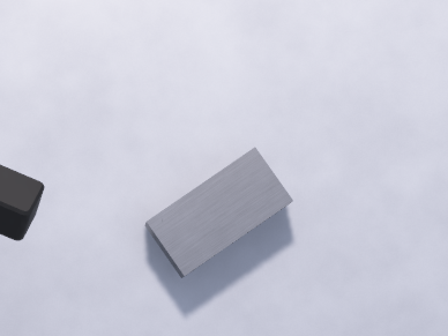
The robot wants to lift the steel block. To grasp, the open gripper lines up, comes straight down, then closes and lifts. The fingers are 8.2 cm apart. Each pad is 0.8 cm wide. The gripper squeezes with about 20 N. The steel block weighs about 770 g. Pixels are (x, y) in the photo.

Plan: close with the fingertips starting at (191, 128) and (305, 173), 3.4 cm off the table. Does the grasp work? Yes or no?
No
